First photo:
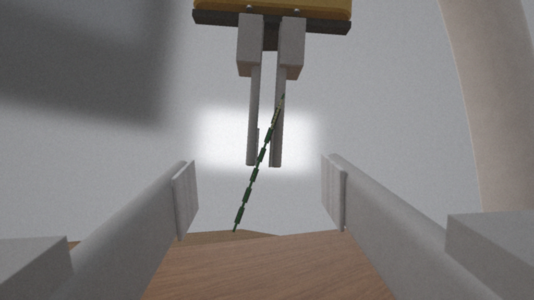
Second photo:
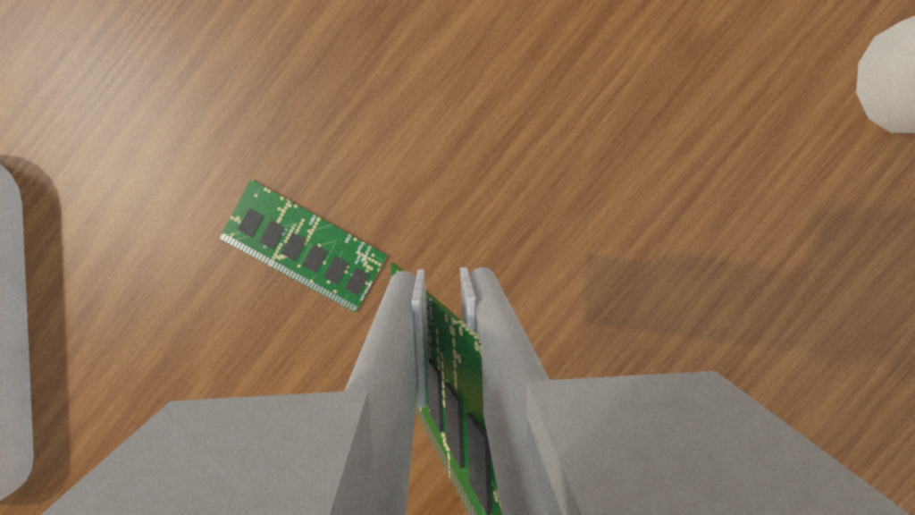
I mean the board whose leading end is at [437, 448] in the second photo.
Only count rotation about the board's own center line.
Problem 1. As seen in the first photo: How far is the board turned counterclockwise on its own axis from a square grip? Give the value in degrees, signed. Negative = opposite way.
-16

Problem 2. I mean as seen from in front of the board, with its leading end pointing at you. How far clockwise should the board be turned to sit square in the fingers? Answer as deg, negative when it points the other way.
-16
